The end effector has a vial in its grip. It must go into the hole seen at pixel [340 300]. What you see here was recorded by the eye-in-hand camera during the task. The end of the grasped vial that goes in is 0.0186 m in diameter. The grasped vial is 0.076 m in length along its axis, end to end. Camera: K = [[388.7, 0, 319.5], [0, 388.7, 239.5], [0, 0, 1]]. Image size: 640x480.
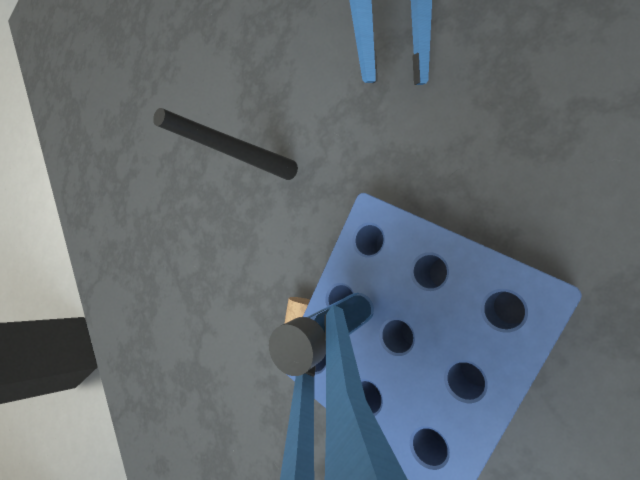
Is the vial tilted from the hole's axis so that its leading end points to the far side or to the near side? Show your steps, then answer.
Leading end at (359, 307)
50 mm back along its center line: (319, 332)
If it were straight, that would be at (314, 313)
The difference has a component of 3.0 px to the near side
At about 1.72 px/mm, that's 3.0 / 1.72 = 1.7 mm
Its back end leans asin(1.7 / 50) = 2° that way, so its leading end points to the far side
=> far side
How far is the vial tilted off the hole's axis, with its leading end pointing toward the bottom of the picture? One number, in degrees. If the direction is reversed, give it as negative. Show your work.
Leading end at (359, 307)
50 mm back along its center line: (319, 332)
If it were straight, that would be at (314, 313)
The difference has a component of 19.4 px toward the bottom of the picture
At about 2.09 px/mm, that's 19.4 / 2.09 = 9.3 mm
Its back end leans asin(9.3 / 50) = 11° that way, so its leading end points toward the top of the picture
=> -11
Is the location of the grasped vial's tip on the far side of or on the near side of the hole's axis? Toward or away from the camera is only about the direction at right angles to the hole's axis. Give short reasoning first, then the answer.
Leading end at (359, 307), hole at (340, 300)
Gap along the axis ≈ 9.1 mm
Pushed straight in, it lands at (366, 306)
Its miss has a component of 25.5 px to the near side
Scale that way ≈ 1.41 px/mm
Offset = 25.5 / 1.41 = 18.1 mm
=> near side
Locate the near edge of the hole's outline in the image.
(353, 298)
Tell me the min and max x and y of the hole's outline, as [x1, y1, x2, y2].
[327, 285, 353, 315]
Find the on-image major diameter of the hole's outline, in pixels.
30 px
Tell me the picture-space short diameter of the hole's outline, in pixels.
26 px
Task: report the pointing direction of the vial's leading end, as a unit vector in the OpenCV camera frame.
[0.48, -0.09, 0.87]
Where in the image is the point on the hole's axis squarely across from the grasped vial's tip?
(332, 300)
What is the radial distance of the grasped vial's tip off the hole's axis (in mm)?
19.0 mm
